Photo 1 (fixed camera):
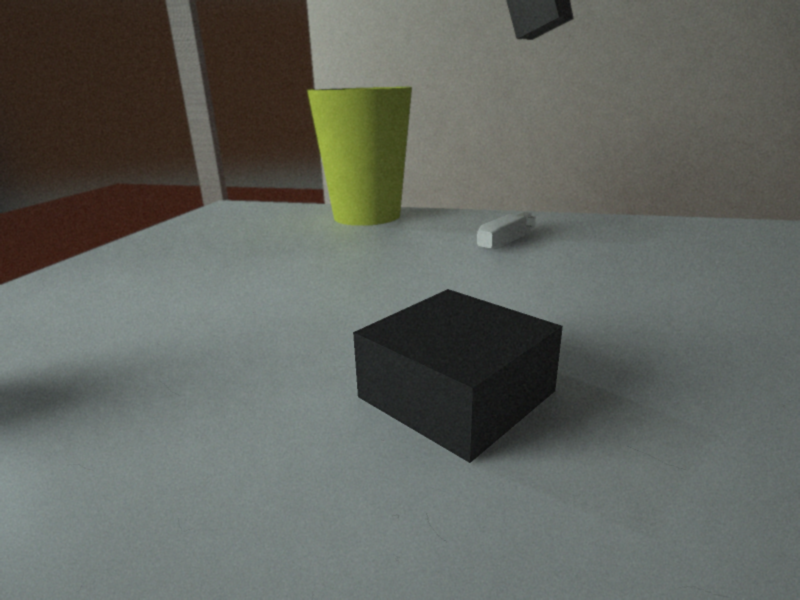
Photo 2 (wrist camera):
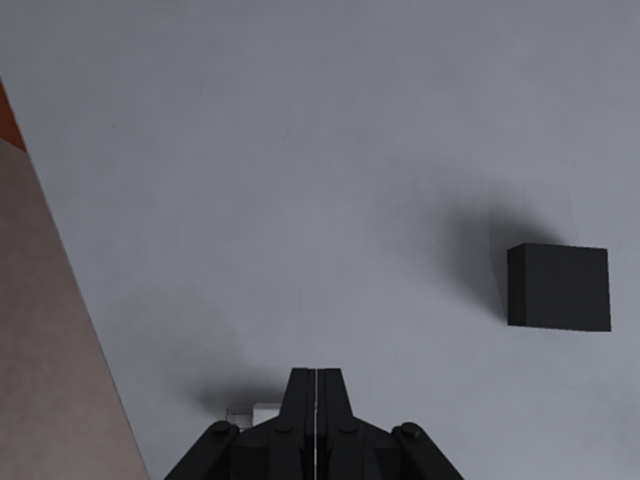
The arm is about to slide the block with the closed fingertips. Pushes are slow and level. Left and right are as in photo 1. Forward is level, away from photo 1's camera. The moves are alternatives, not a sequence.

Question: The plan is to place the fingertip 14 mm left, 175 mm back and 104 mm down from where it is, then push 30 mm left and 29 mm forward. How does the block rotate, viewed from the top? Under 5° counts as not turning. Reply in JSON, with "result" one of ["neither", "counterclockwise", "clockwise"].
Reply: {"result": "neither"}

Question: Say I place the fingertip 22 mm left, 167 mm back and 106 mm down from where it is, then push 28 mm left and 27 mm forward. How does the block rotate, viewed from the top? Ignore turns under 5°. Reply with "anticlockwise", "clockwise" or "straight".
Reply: straight

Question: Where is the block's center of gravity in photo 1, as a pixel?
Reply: [457, 362]

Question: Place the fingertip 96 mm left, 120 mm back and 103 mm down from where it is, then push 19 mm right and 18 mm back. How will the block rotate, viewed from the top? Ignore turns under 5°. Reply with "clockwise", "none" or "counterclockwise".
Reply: counterclockwise

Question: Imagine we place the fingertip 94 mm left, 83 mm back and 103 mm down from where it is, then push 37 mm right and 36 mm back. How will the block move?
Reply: It slides, and turns clockwise by about 5° (seen from above).

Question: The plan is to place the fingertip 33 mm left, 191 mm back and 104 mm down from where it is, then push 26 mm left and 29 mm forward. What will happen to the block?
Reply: It slides, and turns clockwise by about 25° (seen from above).

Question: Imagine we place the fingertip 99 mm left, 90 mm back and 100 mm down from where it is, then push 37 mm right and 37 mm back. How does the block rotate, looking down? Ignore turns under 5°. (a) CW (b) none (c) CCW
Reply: b

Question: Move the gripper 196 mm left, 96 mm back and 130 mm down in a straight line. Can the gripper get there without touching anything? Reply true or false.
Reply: false
